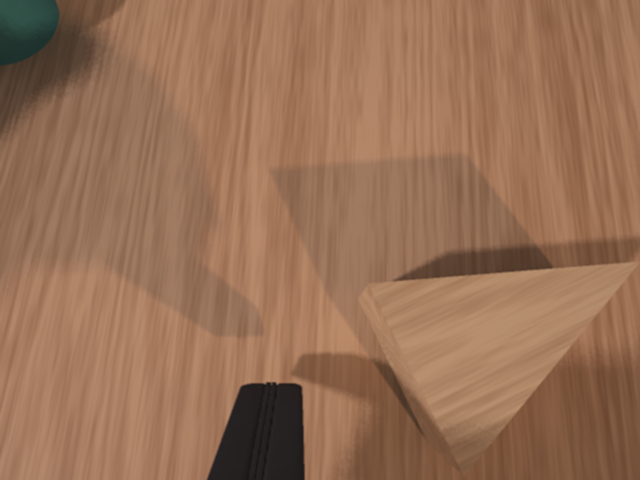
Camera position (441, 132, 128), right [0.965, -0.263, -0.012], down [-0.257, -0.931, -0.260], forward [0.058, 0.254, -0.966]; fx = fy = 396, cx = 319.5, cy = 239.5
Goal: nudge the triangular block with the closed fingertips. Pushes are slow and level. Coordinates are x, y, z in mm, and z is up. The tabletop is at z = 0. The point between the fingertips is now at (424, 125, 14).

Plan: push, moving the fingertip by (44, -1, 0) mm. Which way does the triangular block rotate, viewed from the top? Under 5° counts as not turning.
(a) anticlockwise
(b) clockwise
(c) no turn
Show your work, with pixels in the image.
The push goes from (272, 390) to (428, 348).
In the image, it goes mostly right.
The center of mass is at (468, 336).
The push's line passes through the center of mass.
Pushing right, through the center of mass, slides it with almost no turn.
Answer: c

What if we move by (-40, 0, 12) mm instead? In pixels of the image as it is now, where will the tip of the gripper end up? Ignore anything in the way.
(99, 443)
